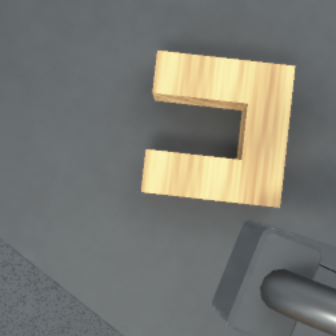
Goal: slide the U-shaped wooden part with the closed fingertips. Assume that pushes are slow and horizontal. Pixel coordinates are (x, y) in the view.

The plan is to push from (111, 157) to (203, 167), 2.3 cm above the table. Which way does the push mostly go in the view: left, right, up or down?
right

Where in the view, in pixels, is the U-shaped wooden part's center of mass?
(224, 132)

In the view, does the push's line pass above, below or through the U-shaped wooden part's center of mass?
Below it

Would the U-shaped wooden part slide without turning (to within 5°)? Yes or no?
No
